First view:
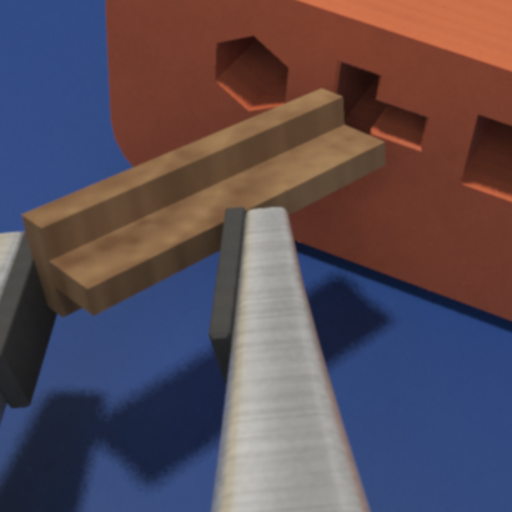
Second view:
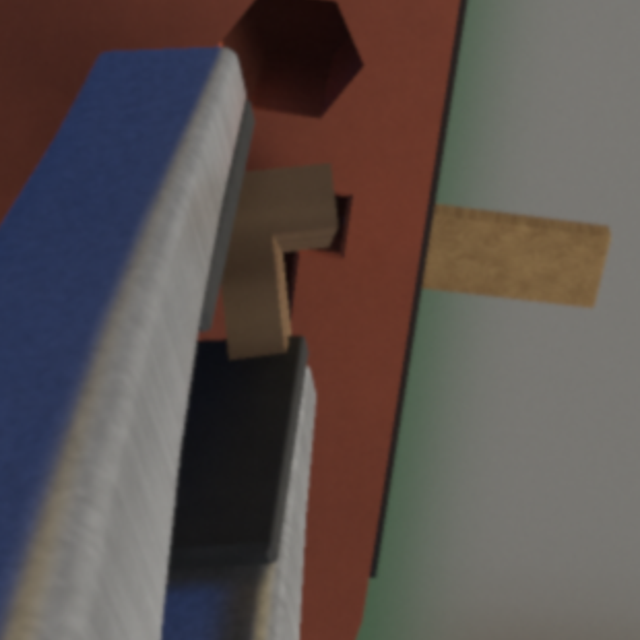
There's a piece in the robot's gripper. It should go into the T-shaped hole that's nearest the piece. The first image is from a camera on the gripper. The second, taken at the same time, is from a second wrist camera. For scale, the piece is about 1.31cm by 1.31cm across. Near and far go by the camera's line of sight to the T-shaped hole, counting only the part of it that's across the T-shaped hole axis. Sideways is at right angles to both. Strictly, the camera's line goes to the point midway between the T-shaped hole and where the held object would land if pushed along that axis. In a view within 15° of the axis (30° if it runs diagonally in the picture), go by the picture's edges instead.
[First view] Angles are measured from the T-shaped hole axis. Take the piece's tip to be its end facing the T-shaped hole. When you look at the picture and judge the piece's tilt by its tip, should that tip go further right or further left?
The tip should go further left.
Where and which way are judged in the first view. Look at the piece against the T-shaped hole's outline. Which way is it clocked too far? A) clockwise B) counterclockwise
B
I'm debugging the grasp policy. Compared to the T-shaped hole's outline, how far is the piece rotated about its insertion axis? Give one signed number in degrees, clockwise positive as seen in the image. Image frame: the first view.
-14°
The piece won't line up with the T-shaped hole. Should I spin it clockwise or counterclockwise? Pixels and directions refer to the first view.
Spin it 14° clockwise.
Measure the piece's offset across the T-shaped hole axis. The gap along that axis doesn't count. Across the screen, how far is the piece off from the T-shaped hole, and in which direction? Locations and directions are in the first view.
1.1 mm to the left
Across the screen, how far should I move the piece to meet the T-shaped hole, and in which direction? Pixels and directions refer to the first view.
1.1 mm to the right
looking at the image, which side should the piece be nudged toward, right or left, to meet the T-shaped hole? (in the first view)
right
